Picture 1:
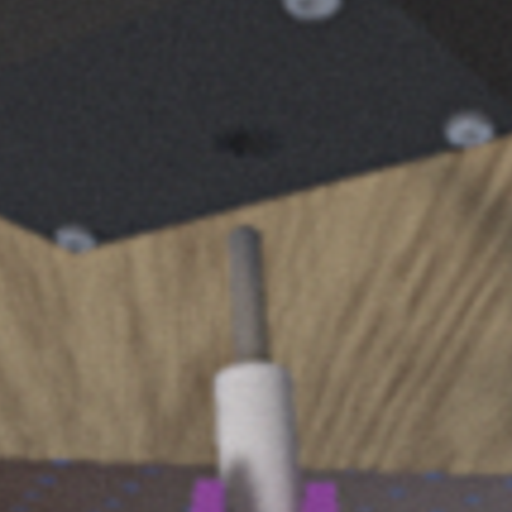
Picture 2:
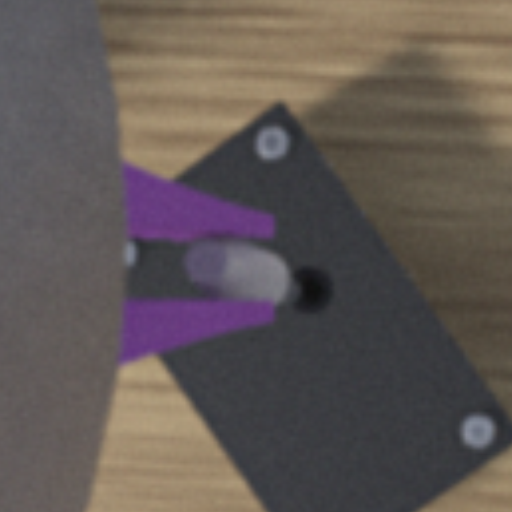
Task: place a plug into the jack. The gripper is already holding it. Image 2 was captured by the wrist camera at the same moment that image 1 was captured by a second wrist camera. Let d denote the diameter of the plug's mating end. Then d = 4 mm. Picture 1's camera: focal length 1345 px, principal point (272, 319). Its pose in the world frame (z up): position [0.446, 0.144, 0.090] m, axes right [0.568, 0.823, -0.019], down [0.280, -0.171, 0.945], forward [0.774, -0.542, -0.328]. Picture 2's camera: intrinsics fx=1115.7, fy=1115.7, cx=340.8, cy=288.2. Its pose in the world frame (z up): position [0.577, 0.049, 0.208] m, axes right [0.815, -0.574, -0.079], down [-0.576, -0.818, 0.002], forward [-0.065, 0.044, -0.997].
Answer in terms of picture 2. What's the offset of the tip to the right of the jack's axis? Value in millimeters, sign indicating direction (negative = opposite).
-2.0
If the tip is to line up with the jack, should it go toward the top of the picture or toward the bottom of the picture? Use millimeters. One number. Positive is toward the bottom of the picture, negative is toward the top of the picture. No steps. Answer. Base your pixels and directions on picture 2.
0.0
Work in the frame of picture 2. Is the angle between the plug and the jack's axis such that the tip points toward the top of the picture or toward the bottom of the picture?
Down
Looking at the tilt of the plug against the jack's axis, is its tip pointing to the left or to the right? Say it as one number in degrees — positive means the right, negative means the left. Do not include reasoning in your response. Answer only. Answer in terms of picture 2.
+6.0
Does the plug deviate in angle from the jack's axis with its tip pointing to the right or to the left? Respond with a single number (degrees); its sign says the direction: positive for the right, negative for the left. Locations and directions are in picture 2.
+6.0
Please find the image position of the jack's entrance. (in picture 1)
(247, 143)
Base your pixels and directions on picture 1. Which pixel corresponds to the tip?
(244, 231)
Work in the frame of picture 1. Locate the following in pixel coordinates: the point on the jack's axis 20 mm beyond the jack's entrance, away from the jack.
(243, 304)
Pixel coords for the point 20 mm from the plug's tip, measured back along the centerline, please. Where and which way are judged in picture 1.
(255, 396)
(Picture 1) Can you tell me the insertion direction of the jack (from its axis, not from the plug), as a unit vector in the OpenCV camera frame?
[0.02, -0.94, 0.33]
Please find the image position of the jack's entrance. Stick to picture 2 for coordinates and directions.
(309, 290)
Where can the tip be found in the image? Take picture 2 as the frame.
(289, 290)
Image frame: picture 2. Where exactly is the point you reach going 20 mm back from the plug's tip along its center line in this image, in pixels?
(257, 279)
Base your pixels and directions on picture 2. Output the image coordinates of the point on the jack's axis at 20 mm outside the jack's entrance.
(295, 290)
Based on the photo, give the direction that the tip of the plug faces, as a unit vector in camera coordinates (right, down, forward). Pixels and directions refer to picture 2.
[0.18, 0.08, 0.98]
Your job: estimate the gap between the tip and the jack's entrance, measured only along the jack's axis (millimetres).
12.0 mm
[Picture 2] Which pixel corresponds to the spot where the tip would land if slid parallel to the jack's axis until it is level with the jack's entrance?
(298, 290)
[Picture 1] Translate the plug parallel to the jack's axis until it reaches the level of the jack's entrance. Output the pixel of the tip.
(247, 135)
